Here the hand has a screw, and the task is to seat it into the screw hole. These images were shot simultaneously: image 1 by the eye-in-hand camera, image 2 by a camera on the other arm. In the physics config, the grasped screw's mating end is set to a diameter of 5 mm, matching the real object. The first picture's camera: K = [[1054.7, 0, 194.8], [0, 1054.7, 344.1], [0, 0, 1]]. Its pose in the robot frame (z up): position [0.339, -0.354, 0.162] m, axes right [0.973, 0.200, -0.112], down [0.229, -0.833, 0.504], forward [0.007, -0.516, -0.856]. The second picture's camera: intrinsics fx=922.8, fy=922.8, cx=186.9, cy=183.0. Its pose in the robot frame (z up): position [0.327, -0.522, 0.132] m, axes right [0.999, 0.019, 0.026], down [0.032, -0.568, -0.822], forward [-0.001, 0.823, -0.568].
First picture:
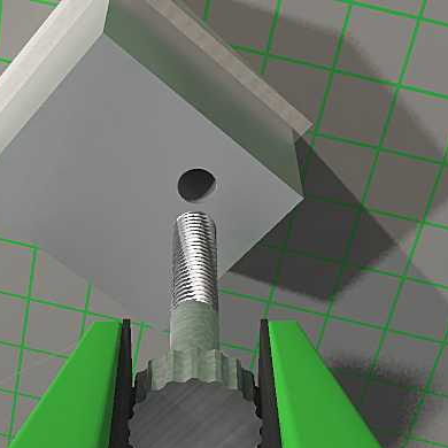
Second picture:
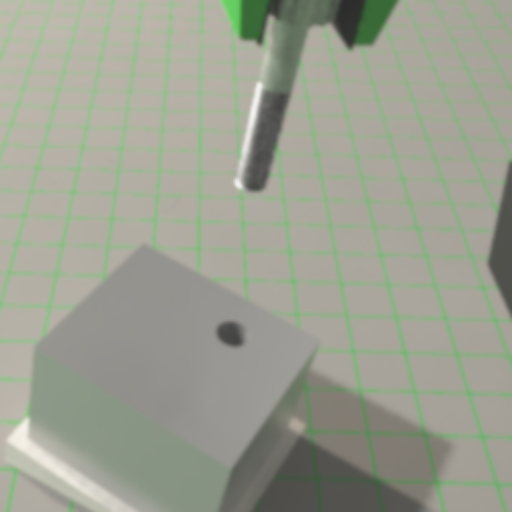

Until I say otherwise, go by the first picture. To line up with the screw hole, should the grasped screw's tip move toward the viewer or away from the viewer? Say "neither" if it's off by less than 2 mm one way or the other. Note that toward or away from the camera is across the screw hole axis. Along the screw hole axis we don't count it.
away

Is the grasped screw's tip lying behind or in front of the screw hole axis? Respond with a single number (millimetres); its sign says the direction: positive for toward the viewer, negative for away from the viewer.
8.0

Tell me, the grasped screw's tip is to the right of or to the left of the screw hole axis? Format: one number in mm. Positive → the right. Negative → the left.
-0.3
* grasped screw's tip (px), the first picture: (194,228)
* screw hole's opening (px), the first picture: (197,186)
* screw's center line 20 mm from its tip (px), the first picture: (194,329)
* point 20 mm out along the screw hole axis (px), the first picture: (197,262)
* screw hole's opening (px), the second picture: (232,333)
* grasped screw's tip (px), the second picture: (250,183)
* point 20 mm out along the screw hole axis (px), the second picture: (257,245)
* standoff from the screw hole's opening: 25.6 mm
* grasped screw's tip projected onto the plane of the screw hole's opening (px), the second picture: (221,298)
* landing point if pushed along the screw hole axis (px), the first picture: (194,132)

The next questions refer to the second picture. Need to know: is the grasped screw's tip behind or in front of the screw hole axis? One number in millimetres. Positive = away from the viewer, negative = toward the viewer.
7.3

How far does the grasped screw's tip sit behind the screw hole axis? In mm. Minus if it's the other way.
7.3
